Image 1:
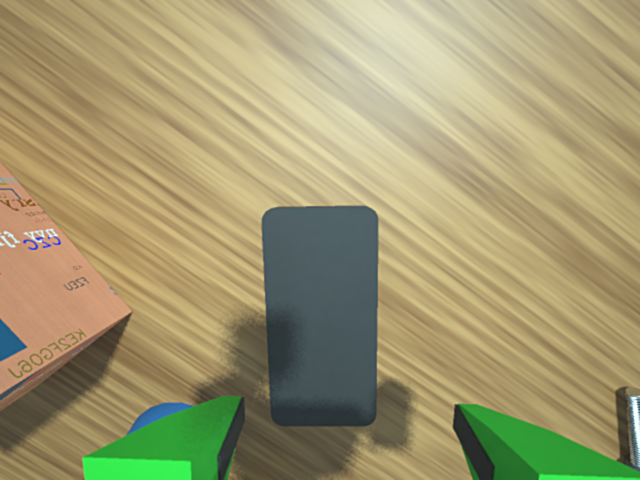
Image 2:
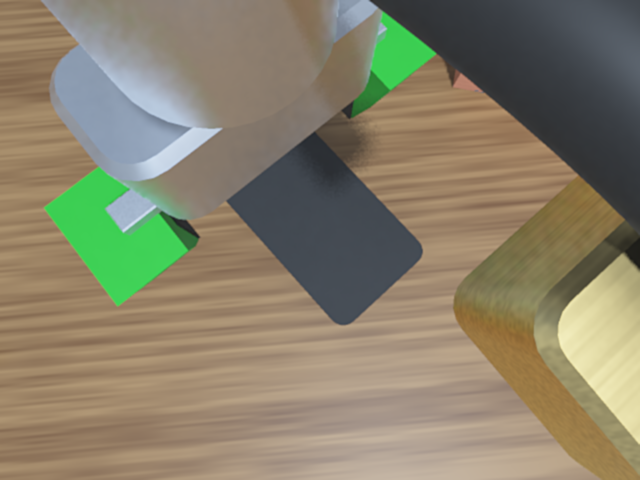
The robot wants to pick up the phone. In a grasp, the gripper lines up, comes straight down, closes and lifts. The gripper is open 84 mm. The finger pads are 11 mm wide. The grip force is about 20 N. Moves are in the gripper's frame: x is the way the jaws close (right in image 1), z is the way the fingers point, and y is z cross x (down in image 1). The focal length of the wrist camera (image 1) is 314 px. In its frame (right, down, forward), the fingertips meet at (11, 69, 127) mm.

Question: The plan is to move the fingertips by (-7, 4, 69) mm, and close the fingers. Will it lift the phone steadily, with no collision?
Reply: No

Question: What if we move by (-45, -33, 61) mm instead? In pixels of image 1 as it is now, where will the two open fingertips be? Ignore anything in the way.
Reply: (195, 283) and (339, 286)

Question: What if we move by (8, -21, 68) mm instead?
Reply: (287, 300) and (426, 304)

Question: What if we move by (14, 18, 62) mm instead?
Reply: (294, 365) and (433, 369)

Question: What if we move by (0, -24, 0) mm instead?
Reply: (243, 354) and (458, 360)

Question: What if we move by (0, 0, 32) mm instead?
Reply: (261, 365) and (428, 370)

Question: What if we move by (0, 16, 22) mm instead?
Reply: (257, 406) and (432, 412)
